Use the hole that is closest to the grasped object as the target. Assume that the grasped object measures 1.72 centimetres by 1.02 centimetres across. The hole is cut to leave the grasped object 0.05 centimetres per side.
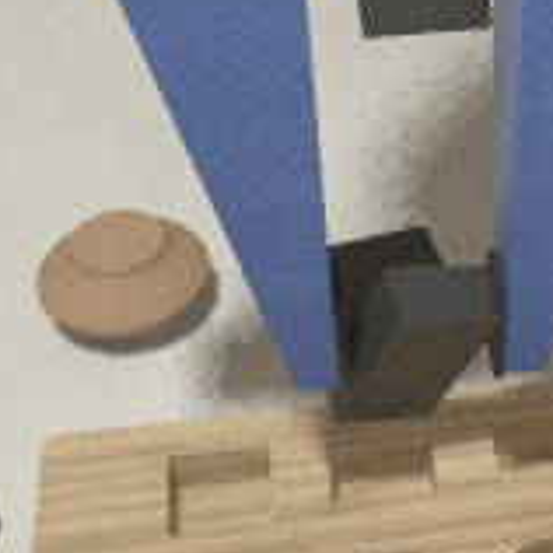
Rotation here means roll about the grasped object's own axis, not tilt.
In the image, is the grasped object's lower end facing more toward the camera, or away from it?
Away

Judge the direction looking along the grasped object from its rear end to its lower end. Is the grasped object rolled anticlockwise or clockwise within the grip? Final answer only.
Anticlockwise

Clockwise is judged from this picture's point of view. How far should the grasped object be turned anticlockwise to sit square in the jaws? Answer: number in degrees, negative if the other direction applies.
-8

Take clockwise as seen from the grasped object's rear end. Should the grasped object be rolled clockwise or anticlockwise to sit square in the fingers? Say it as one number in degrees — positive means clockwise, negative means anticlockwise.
8
